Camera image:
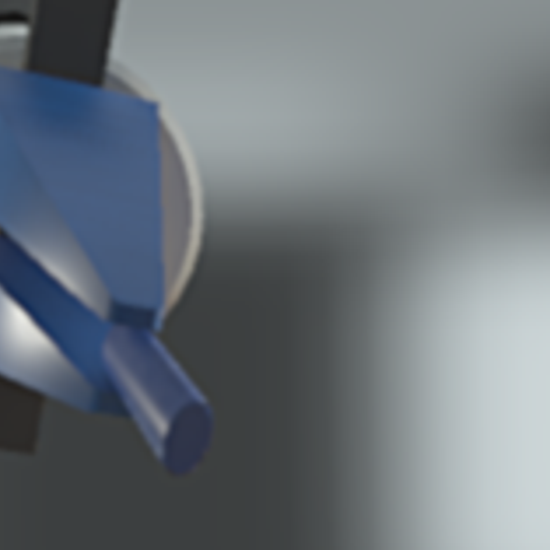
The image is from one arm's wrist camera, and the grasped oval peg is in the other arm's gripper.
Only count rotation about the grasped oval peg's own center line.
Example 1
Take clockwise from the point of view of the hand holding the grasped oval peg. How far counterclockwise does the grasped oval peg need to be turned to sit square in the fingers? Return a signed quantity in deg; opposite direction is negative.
-7
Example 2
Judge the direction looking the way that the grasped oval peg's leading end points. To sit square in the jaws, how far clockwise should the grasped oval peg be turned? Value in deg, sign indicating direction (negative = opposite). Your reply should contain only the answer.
7
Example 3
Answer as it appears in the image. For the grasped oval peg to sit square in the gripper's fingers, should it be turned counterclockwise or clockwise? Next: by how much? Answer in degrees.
counterclockwise, 7°
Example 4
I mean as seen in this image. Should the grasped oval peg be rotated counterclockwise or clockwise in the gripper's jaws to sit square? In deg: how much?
counterclockwise, 7°
